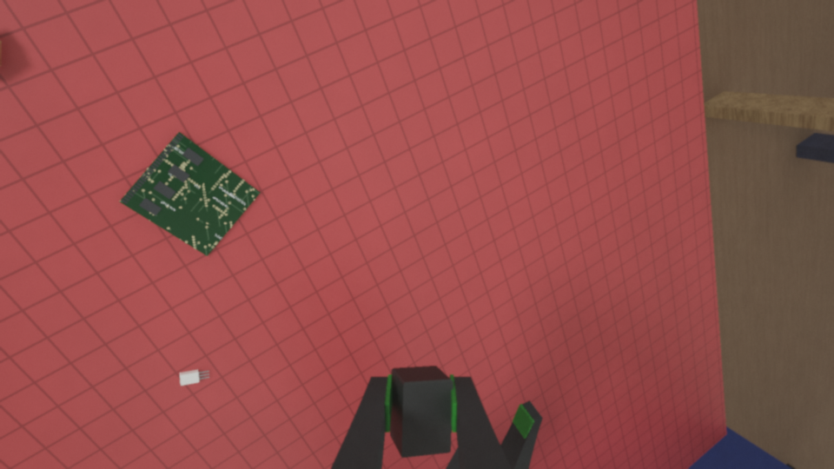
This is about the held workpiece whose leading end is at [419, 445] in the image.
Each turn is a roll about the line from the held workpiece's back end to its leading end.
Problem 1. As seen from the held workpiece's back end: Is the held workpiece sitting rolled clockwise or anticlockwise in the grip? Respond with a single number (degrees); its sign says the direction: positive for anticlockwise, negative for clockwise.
16

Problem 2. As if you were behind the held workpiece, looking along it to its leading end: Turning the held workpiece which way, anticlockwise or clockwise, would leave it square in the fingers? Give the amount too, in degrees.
Clockwise, 16°
